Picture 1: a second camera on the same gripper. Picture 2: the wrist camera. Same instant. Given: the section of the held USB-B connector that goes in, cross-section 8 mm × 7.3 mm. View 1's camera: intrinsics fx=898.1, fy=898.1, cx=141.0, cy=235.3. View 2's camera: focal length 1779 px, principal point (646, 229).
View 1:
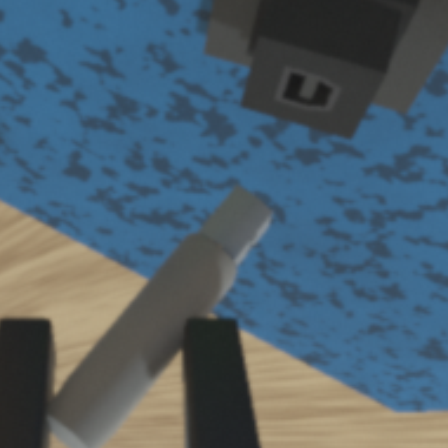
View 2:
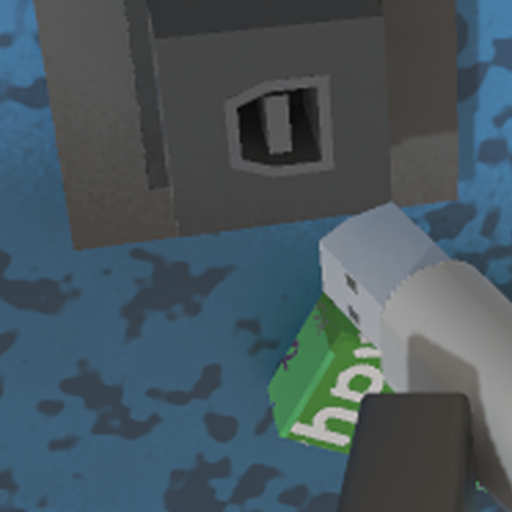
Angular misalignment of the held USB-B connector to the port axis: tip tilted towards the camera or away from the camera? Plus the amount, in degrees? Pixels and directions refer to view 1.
Away, 4 degrees
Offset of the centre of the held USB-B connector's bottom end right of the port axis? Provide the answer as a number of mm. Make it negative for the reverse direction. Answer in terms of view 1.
-3.4
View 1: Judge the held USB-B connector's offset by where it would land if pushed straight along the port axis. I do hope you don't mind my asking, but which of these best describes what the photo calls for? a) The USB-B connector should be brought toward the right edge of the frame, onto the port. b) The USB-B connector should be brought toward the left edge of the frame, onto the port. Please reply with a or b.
a
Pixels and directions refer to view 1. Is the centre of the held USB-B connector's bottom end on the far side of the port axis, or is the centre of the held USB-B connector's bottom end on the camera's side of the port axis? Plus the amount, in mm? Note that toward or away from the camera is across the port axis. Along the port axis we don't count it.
Far side, 0.8 mm
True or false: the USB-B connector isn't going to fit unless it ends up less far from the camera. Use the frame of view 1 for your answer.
True
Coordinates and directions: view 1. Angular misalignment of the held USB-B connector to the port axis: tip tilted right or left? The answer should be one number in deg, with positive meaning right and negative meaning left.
19
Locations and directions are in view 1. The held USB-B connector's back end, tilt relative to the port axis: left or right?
Left
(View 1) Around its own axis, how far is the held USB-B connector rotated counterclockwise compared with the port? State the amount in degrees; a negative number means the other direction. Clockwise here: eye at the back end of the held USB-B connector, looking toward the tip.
2
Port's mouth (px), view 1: (307, 91)
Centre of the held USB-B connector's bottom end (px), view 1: (252, 207)
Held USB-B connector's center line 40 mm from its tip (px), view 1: (103, 391)
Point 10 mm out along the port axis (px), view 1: (294, 138)
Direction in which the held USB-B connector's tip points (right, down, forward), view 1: [0.60, -0.70, 0.38]
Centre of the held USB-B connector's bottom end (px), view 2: (356, 250)
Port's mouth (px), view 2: (279, 128)
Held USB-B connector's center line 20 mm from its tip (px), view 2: (480, 376)
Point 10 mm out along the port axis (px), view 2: (295, 180)
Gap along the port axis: 24.3 mm
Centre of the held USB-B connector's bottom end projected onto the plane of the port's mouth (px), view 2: (312, 116)
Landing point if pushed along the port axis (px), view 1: (288, 88)
